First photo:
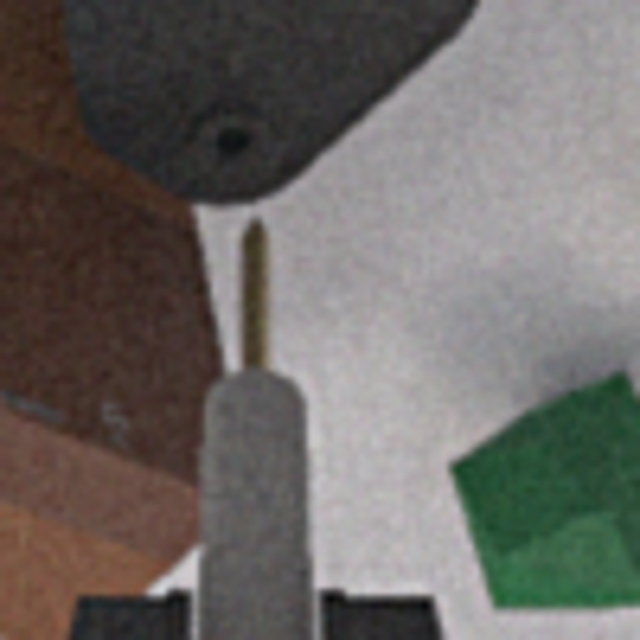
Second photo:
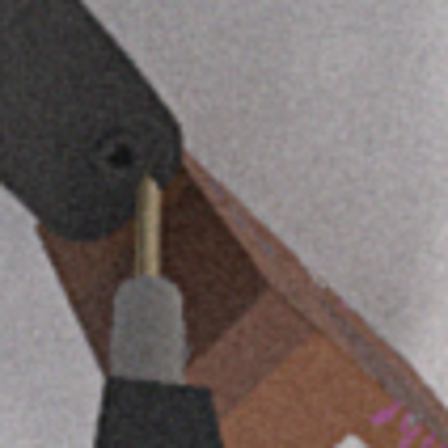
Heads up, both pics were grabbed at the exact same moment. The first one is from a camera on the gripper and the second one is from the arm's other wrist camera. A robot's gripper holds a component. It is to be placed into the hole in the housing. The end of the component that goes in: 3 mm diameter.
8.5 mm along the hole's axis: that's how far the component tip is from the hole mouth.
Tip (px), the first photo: (256, 216)
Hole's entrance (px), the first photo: (232, 146)
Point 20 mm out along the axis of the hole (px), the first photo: (263, 296)
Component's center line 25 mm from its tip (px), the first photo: (256, 365)
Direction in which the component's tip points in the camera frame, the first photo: [0.00, -0.69, 0.73]
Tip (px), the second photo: (146, 175)
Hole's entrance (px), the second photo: (123, 159)
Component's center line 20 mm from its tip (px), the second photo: (147, 252)
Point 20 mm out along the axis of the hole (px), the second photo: (159, 215)
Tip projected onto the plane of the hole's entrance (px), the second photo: (132, 152)
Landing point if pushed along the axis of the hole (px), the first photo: (242, 155)

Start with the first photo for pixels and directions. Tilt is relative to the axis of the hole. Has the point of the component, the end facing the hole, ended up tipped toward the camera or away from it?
Away from it

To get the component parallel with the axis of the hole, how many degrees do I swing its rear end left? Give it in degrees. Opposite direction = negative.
-6

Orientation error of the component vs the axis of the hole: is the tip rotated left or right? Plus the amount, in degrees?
6° right

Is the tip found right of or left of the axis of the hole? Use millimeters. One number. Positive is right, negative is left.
0.9

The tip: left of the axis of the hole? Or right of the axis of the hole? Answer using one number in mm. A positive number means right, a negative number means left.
0.9

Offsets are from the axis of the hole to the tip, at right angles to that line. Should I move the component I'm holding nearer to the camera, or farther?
I should move it nearer.
